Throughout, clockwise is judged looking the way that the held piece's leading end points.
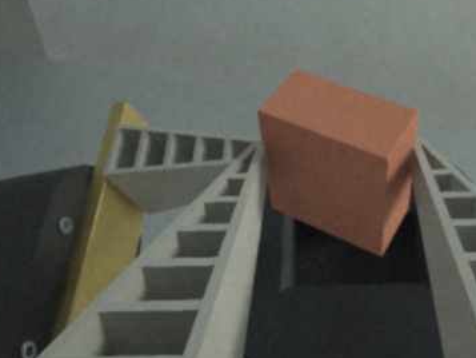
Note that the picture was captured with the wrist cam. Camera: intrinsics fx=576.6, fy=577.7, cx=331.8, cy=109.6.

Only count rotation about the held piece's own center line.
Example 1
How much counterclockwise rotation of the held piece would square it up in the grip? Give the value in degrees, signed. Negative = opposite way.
28.9
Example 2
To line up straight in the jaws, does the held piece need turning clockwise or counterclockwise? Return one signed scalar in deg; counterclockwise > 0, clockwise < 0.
28.9
